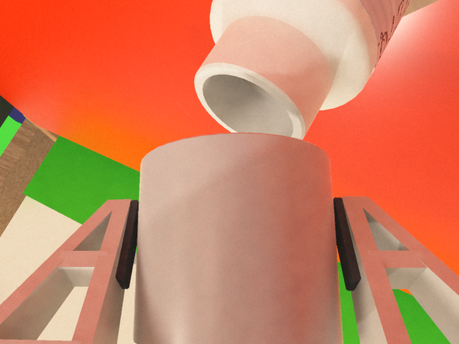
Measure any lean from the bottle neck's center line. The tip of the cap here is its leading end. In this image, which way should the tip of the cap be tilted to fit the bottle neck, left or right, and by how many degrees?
Right, 30 degrees
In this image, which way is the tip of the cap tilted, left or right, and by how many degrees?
Left, 30 degrees
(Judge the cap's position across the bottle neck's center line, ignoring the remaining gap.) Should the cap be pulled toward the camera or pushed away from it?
pushed
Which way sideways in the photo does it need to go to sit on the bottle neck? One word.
left
